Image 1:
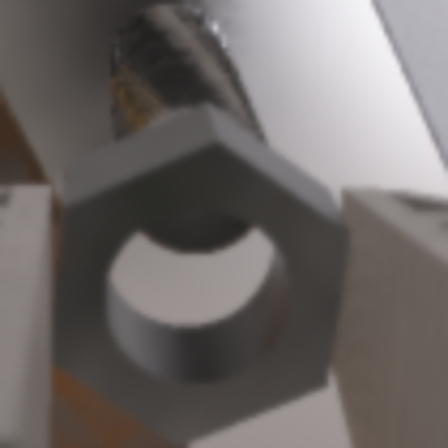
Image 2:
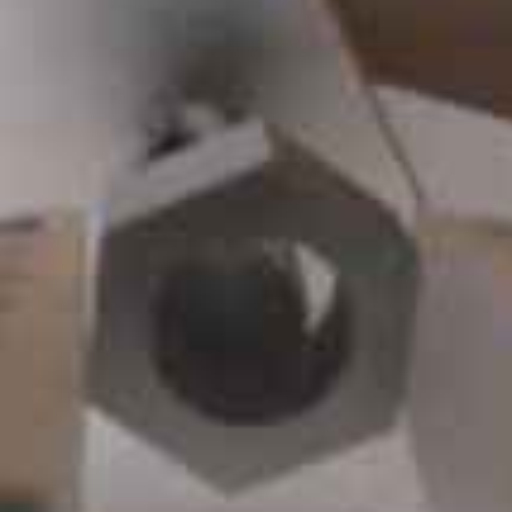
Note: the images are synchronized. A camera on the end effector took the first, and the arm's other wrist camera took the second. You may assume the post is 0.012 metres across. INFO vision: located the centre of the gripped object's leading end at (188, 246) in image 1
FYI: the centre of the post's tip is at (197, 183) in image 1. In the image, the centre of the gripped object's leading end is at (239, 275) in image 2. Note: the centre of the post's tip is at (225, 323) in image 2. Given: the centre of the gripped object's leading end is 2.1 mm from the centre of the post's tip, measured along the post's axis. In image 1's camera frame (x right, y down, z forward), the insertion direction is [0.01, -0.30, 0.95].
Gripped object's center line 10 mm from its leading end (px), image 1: (198, 297)
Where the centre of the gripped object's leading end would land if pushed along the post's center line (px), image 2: (237, 265)
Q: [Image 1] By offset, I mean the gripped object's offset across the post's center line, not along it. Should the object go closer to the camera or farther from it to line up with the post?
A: Closer
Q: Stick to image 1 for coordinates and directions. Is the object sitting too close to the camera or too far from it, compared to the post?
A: Too far
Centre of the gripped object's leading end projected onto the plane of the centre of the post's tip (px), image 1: (186, 237)
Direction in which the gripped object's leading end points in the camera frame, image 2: [0.01, -0.30, 0.95]
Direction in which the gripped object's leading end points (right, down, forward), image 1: [0.01, -0.30, 0.95]
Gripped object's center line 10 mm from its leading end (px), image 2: (251, 332)
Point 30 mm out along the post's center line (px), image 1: (237, 347)
